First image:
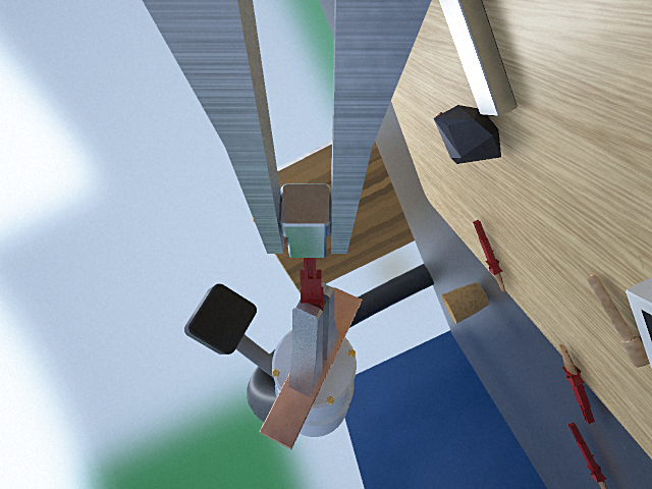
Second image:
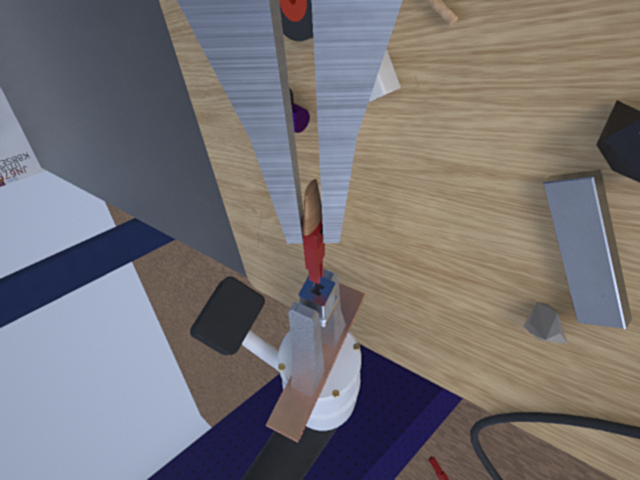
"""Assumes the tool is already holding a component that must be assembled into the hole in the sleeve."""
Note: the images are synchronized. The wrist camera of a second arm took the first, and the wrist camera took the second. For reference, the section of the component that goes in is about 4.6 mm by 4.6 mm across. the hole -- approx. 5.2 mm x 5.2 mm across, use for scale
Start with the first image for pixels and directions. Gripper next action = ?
It's lined up and straight, so slide it straight in.

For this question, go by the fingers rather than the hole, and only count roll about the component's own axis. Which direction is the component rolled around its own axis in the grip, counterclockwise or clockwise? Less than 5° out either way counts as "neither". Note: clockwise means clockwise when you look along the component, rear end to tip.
clockwise

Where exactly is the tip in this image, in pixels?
(309, 257)

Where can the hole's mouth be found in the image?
(308, 241)

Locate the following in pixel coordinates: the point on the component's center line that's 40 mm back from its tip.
(312, 297)

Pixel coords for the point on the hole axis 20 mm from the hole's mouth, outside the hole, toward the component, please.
(309, 266)

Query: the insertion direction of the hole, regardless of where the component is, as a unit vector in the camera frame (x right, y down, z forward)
[0.00, -0.48, -0.88]

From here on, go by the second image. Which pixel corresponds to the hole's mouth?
(316, 289)

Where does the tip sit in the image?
(316, 277)

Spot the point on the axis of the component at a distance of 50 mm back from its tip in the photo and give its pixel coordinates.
(312, 214)

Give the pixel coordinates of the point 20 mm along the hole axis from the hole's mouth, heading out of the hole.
(315, 269)

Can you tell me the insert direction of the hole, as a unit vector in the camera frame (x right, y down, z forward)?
[0.02, 0.49, 0.87]

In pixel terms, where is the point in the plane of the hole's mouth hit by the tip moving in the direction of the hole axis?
(317, 288)

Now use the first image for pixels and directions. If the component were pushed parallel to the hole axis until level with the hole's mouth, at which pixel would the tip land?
(308, 241)

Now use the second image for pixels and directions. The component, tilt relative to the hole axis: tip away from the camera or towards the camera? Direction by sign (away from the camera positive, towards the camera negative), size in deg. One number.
0
